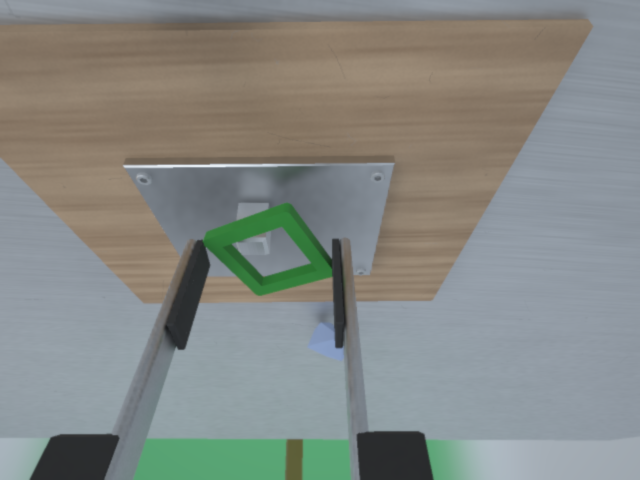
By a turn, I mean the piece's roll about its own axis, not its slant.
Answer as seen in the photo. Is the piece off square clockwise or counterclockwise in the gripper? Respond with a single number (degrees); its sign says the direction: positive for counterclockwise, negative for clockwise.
27.0

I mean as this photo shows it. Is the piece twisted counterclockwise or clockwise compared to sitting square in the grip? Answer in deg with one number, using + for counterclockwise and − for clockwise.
27.0

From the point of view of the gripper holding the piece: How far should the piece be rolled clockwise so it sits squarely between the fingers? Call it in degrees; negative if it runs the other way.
27.0

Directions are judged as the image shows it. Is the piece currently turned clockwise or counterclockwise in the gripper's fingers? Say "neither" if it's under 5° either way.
counterclockwise
